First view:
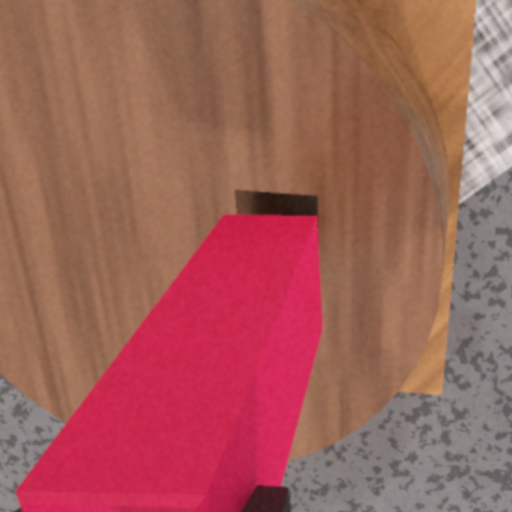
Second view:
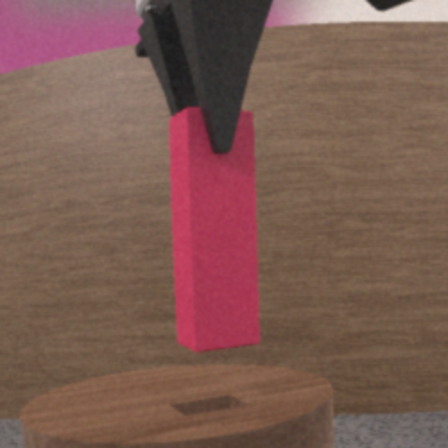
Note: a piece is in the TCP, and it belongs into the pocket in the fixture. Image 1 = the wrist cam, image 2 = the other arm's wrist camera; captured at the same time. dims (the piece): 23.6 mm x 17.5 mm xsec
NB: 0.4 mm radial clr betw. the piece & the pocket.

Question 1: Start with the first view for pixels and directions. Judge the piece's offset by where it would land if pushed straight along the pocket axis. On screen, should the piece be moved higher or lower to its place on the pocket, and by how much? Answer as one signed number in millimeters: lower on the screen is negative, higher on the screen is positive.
-3.1 mm

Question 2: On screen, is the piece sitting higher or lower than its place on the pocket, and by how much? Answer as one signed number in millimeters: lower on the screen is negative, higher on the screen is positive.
+3.1 mm

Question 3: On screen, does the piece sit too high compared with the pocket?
Yes

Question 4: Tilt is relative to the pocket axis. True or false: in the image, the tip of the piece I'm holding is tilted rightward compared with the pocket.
False

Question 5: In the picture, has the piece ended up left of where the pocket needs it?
No

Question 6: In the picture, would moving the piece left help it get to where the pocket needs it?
Yes

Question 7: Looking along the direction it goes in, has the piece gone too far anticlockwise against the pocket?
Yes

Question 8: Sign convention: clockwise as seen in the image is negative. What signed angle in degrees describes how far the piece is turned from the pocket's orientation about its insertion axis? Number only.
2

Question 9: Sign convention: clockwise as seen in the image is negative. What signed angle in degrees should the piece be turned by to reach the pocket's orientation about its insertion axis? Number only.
-2
